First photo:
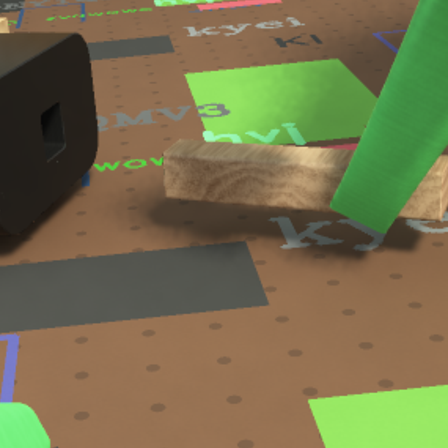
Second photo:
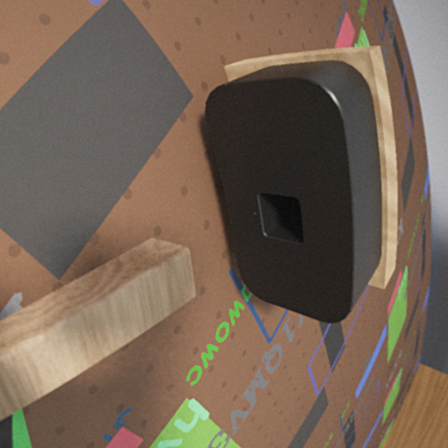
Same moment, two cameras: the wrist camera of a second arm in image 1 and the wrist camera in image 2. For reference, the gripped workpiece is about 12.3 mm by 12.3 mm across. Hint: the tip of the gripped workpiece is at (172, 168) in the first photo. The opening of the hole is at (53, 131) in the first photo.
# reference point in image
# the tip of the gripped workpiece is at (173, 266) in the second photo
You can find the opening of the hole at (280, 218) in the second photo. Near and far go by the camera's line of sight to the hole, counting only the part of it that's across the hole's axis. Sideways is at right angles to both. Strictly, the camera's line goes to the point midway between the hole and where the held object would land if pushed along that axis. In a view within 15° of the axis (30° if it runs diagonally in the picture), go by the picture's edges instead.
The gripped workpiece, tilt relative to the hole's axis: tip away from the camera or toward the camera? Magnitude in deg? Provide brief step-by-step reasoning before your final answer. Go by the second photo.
Tip at (173, 266)
30 mm back along its center line: (61, 334)
If it were straight, that would be at (65, 344)
The difference has a component of 2.1 px toward the camera
At about 1.36 px/mm, that's 2.1 / 1.36 = 1.5 mm
Its rear end leans asin(1.5 / 30) = 3° that way, so its tip points away from the camera
Final answer: away, 3 degrees

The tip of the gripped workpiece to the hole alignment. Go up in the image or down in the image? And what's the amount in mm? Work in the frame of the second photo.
down, 7.5 mm

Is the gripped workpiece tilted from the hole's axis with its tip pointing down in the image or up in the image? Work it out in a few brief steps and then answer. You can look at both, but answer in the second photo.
Tip at (173, 266)
30 mm back along its center line: (61, 334)
If it were straight, that would be at (65, 344)
The difference has a component of 10.4 px up in the image
At about 5.22 px/mm, that's 10.4 / 5.22 = 2.0 mm
Its rear end leans asin(2.0 / 30) = 4° that way, so its tip points down in the image
Final answer: down

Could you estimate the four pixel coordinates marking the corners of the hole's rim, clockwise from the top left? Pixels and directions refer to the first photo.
(40, 115), (60, 101), (65, 146), (47, 161)

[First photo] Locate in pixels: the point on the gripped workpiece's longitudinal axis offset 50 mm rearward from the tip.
(367, 182)

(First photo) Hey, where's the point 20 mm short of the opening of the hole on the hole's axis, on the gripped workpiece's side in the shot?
(123, 133)

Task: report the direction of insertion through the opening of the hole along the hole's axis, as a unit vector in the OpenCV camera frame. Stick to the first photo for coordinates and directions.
[-0.94, -0.09, 0.32]

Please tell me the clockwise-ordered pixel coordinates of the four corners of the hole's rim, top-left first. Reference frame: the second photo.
(257, 193), (298, 198), (303, 244), (264, 235)

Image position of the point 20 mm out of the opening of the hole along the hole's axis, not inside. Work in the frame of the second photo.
(239, 255)

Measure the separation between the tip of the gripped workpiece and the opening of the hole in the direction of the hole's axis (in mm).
34.1 mm

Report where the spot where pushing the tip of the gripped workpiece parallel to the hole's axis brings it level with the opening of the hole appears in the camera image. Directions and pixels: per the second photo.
(254, 202)

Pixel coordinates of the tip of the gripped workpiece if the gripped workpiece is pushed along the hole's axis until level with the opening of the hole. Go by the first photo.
(52, 163)

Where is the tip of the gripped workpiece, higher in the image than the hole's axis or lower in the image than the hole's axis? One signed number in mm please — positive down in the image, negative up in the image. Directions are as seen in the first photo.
+8.5
